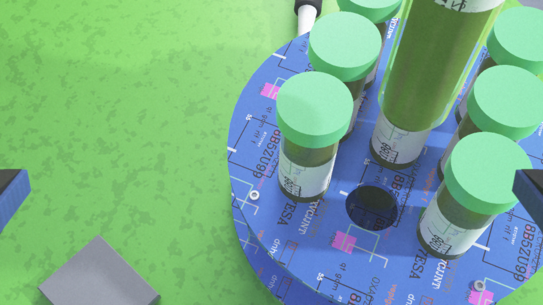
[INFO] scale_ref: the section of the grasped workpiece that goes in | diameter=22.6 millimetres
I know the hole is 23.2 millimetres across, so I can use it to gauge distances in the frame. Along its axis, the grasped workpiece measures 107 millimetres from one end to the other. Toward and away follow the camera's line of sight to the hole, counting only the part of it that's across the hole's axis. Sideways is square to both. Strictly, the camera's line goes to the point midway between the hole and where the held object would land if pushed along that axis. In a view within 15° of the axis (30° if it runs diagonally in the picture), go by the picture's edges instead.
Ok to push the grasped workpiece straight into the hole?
Yes. It's lined up and straight, so slide it straight in.
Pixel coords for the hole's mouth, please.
(372, 205)
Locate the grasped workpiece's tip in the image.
(413, 102)
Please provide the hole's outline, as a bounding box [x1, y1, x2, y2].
[345, 181, 399, 230]
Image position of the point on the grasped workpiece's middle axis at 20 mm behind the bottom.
(428, 63)
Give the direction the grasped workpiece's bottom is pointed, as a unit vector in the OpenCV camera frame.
[-0.02, 0.49, 0.87]
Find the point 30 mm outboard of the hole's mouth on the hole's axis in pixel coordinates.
(385, 173)
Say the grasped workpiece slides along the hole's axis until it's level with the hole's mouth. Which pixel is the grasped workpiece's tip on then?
(372, 205)
